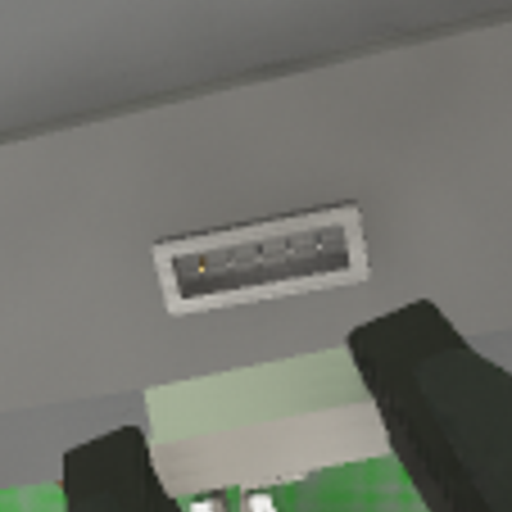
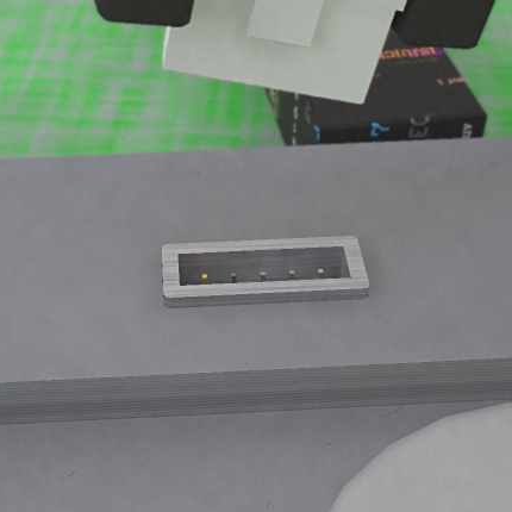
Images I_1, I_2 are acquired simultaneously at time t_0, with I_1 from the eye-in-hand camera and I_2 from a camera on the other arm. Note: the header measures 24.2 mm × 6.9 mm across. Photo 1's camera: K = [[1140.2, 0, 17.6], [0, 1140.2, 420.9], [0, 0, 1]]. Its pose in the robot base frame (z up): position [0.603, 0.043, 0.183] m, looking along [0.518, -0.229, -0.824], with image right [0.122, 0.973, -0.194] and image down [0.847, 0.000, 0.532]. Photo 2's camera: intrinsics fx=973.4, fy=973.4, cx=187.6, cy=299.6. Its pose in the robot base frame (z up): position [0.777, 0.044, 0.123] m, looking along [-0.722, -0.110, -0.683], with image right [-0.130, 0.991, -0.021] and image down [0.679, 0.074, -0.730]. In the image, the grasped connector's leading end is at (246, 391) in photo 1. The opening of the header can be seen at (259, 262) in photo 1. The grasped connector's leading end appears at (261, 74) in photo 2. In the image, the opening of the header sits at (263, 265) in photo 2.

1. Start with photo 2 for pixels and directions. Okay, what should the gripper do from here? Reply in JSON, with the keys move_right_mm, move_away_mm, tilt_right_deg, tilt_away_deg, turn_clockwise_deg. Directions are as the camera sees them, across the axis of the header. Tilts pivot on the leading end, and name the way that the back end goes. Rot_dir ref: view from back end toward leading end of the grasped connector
{"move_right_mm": 1.1, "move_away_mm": 2.2, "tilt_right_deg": -12, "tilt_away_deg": -3, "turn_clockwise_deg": -3}
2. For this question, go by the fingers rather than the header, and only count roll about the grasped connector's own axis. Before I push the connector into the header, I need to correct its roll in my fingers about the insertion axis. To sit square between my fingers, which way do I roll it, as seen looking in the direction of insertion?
Counterclockwise
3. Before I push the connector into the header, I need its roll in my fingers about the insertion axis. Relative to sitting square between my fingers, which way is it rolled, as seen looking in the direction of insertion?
Clockwise
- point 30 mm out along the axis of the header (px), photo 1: (254, 366)
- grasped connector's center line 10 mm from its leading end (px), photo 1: (261, 431)
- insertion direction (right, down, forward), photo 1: [0.19, -0.53, 0.82]
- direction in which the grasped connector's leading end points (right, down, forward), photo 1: [0.00, -0.47, 0.88]
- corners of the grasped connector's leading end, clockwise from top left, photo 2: (163, 43), (355, 77), (362, 105), (162, 70)
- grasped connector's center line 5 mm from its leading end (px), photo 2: (272, 36)
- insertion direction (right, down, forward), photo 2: [0.02, 0.73, 0.68]
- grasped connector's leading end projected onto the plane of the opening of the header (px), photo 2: (255, 275)
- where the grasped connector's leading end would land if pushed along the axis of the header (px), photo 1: (252, 277)
